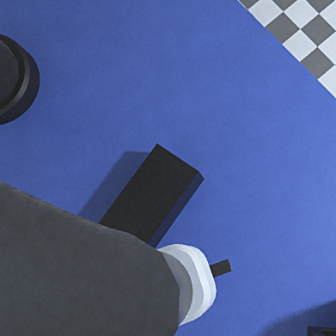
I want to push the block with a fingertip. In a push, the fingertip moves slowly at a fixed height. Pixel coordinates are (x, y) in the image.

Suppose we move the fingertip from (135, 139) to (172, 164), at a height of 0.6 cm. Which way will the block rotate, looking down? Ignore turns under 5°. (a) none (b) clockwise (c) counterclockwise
b
